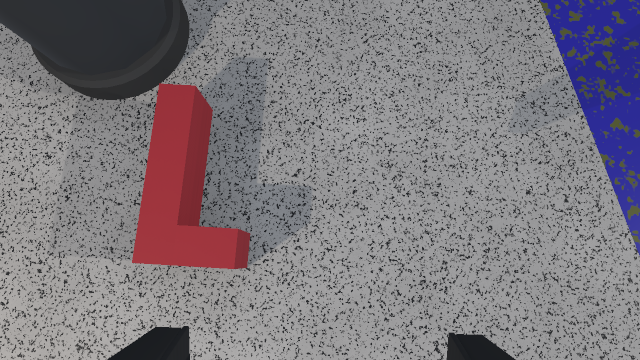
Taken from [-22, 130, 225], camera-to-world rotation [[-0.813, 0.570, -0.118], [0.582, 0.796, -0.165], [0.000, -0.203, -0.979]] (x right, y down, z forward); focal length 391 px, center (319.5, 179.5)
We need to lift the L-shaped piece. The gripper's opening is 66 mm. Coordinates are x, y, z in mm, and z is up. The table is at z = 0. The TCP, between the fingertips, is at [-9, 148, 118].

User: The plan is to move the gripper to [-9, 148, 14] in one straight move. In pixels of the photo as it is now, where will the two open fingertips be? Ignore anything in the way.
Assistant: [255, 303] and [382, 306]

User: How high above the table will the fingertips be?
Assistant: 14 mm

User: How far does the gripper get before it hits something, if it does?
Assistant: All the way

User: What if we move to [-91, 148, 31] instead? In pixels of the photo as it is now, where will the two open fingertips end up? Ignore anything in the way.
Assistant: [387, 207] and [519, 210]

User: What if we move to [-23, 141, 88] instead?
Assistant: [242, 284] and [438, 288]
